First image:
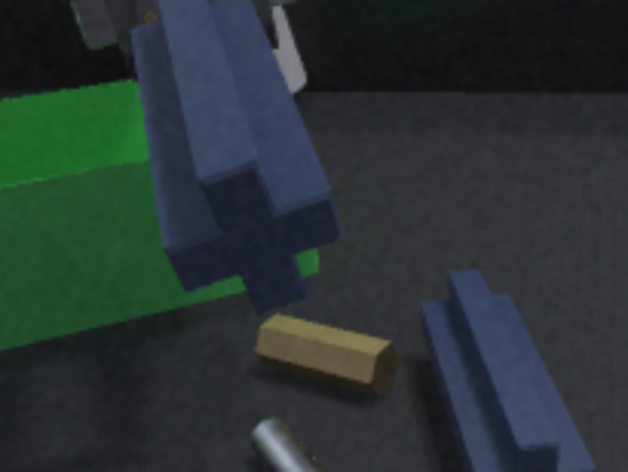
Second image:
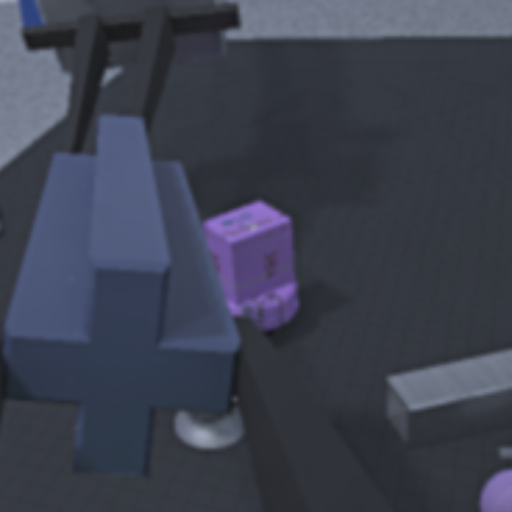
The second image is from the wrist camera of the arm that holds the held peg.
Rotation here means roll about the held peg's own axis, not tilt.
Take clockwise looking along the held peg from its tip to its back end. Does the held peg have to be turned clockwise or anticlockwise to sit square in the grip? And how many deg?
6° clockwise

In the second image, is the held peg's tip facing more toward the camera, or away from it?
Away

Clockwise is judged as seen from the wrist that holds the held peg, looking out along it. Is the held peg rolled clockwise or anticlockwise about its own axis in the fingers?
Clockwise
